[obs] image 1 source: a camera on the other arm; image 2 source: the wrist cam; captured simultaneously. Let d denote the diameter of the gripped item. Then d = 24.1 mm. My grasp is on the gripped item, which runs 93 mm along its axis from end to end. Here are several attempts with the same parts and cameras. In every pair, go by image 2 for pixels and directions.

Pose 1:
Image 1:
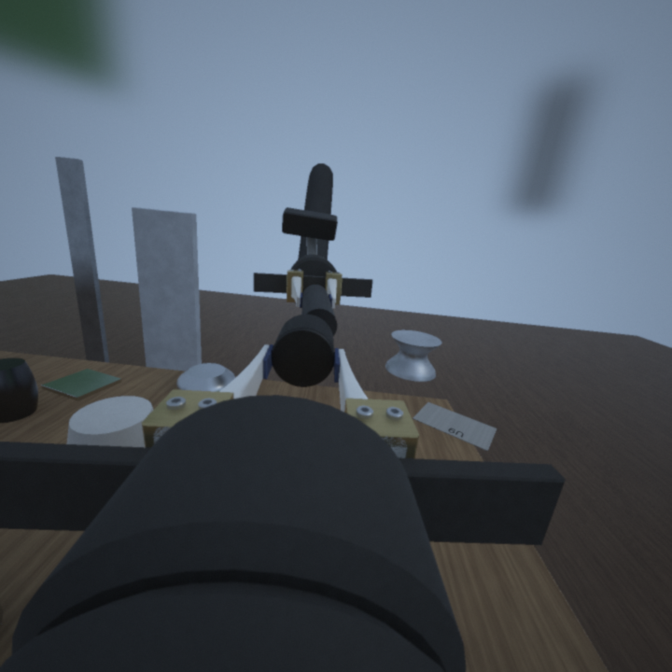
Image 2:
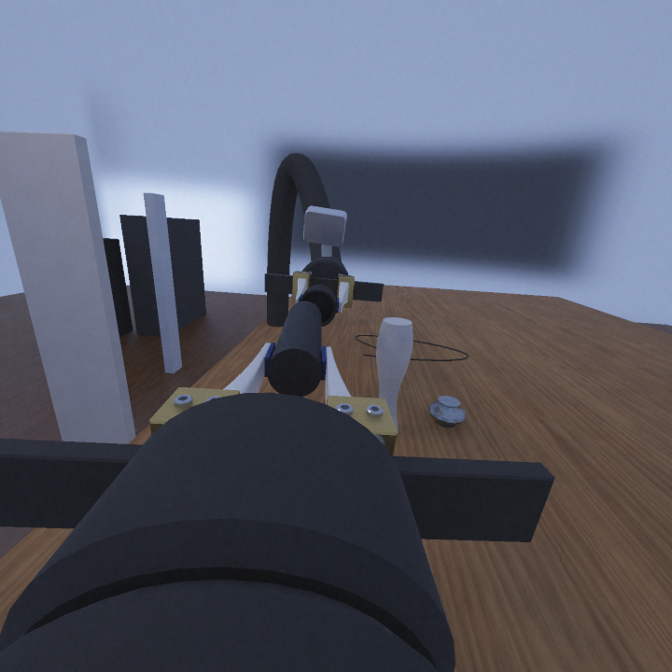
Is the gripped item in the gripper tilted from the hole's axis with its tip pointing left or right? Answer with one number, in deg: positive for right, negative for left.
-3

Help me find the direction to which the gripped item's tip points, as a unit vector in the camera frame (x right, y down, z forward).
[-0.03, -0.31, 0.95]

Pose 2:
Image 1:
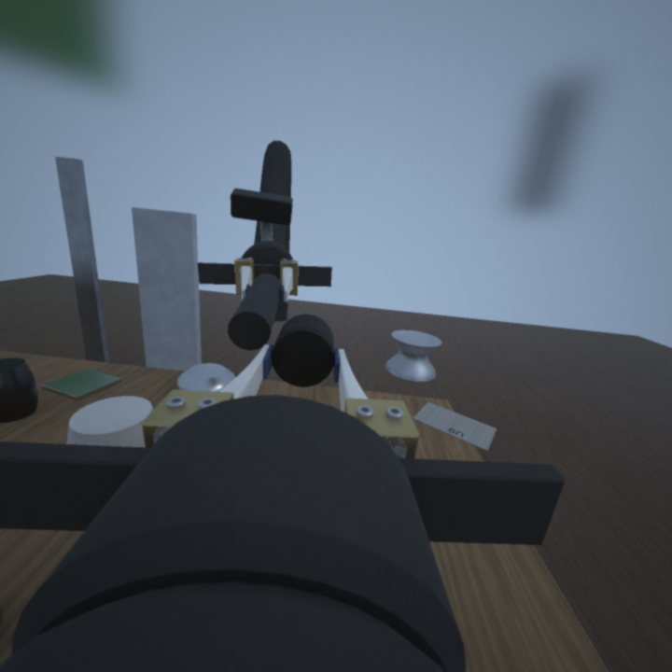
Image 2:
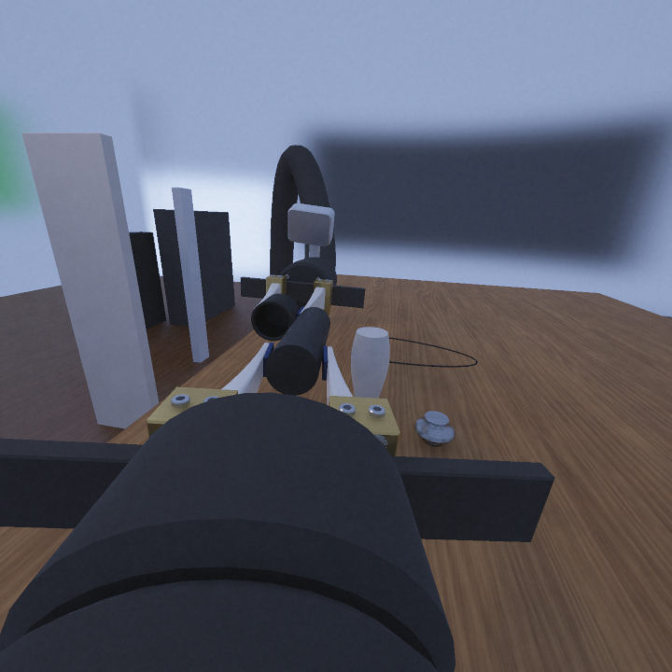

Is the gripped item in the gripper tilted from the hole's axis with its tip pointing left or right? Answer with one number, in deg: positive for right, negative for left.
-4

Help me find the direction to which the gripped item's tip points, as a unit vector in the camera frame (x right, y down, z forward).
[0.05, -0.25, 0.97]

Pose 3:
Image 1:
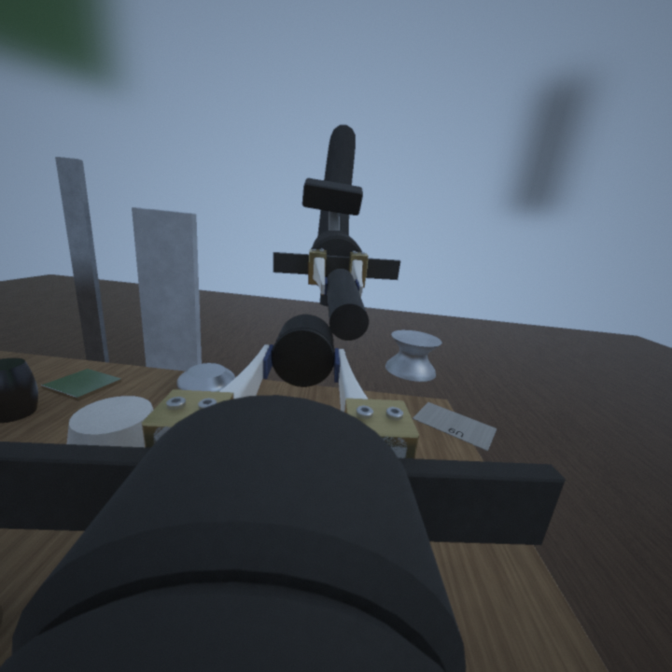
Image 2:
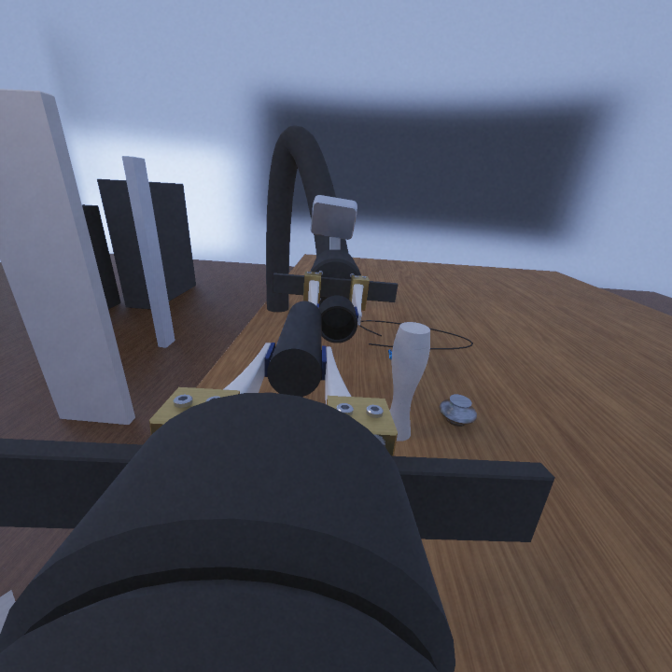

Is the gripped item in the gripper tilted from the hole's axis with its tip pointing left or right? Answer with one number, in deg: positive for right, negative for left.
-1

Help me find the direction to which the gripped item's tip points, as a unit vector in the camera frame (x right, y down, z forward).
[-0.03, -0.31, 0.95]

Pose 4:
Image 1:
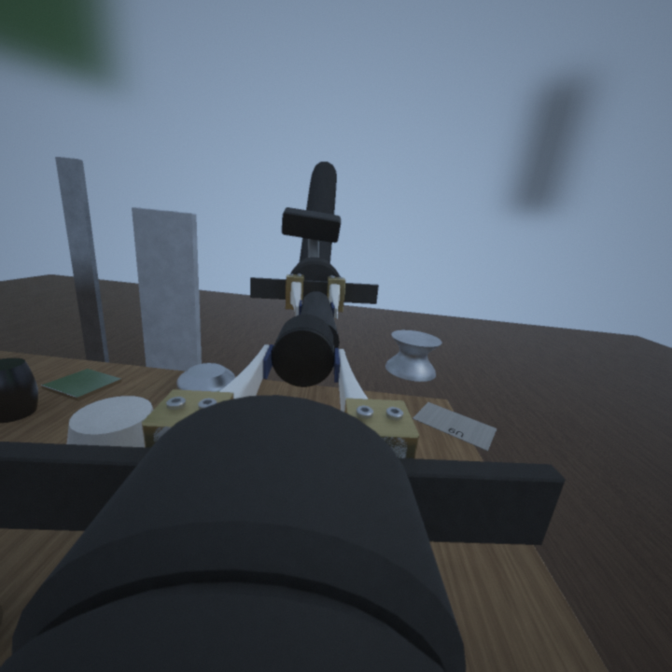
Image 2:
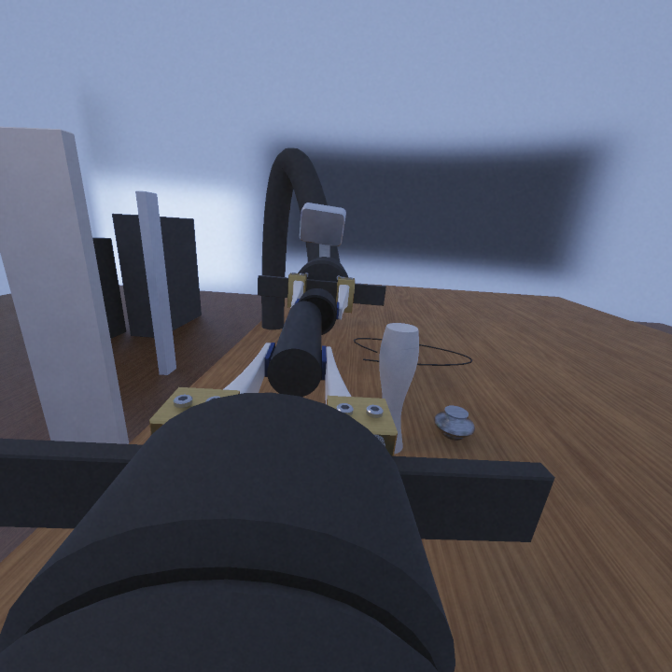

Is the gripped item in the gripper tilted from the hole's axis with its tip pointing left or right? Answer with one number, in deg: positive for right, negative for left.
-3

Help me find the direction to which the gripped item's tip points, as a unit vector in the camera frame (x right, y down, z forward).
[-0.03, -0.31, 0.95]
